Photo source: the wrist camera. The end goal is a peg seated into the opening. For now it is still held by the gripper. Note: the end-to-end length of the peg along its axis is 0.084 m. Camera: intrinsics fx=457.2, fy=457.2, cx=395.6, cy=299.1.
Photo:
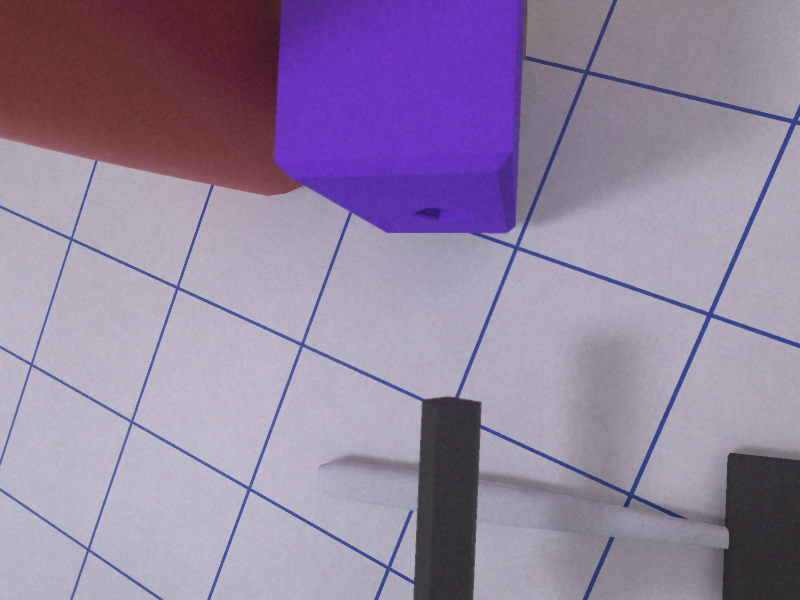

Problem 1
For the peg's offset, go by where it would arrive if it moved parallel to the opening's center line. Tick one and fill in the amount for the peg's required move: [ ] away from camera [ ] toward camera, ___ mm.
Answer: Away from camera, 3 mm
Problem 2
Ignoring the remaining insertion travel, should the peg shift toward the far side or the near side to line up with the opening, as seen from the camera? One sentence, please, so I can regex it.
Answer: It should shift toward the far side.
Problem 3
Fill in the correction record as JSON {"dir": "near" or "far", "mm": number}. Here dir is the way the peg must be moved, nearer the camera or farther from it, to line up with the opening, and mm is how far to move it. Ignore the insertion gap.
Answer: {"dir": "far", "mm": 3}
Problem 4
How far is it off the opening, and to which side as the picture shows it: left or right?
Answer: 3 mm to the right
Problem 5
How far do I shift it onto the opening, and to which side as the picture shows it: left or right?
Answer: 3 mm to the left
